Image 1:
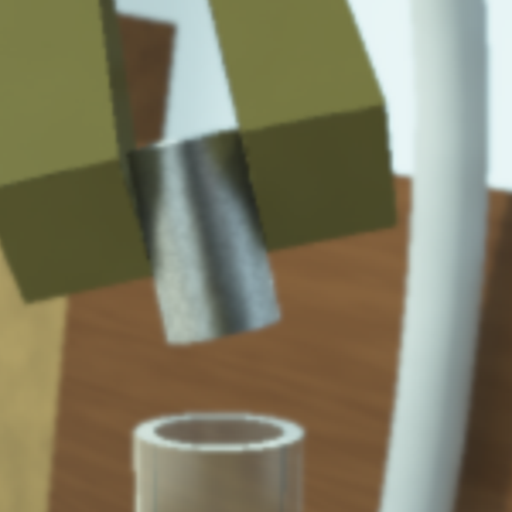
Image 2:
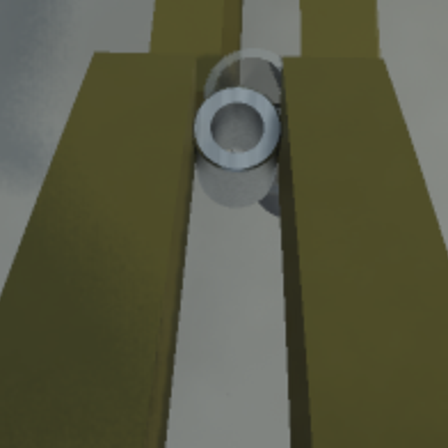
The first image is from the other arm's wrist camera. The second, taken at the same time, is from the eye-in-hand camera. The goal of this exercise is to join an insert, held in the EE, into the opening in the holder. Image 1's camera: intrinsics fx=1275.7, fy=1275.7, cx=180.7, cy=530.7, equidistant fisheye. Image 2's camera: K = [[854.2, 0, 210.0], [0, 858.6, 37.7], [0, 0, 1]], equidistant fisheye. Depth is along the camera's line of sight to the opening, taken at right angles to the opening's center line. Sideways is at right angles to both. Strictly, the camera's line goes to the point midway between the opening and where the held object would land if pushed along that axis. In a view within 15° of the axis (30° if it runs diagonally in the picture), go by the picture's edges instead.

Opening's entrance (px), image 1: x=219, y=431
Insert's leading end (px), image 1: x=224, y=329
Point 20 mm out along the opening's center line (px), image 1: x=219, y=175
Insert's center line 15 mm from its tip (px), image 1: x=187, y=163
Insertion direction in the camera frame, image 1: [0.00, 0.96, 0.29]
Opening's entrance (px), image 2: x=249, y=90
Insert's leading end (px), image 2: x=236, y=170
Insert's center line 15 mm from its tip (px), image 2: x=237, y=133
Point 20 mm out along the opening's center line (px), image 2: x=217, y=28
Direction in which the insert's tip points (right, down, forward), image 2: [0.02, 0.42, 0.91]
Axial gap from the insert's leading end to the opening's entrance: 6 mm
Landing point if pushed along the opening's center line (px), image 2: x=245, y=183
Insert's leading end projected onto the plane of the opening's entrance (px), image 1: x=223, y=398
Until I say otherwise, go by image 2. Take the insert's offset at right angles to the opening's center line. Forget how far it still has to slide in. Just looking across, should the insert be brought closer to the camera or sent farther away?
farther away
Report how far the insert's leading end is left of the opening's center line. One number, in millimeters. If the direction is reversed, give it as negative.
7
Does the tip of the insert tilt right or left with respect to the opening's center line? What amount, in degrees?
Left, 10.1 degrees
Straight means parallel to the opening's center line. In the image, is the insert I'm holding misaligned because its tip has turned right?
No
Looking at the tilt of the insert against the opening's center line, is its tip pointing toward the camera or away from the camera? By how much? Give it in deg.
Away, 6.9 degrees
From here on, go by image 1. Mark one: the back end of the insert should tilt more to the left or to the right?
right
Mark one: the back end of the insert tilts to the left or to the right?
left
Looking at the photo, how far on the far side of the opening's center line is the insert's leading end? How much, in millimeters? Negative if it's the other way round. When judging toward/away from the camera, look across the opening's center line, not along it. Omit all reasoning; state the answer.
14
